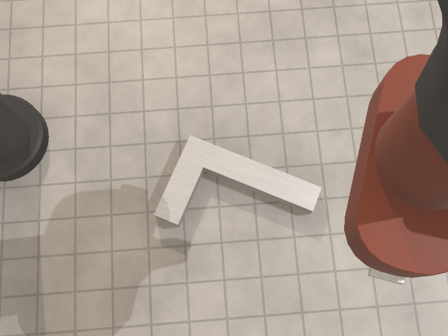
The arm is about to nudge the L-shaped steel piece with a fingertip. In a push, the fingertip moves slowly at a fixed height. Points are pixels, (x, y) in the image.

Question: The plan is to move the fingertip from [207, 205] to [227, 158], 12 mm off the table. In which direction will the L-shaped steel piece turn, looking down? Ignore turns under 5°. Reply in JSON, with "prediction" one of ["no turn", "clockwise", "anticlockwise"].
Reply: {"prediction": "clockwise"}
